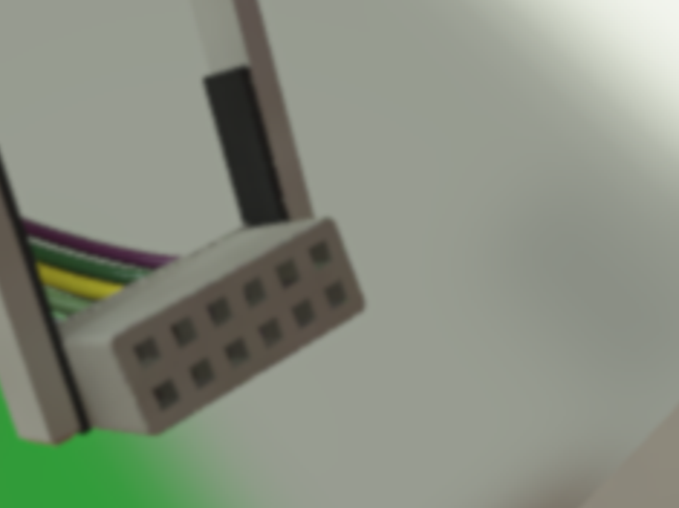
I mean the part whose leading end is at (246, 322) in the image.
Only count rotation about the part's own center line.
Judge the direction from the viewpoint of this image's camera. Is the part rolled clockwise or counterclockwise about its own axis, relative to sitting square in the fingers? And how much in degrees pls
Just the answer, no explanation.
counterclockwise, 6.0°
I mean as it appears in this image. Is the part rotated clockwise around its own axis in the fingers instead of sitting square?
no
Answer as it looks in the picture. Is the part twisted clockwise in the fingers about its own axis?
no
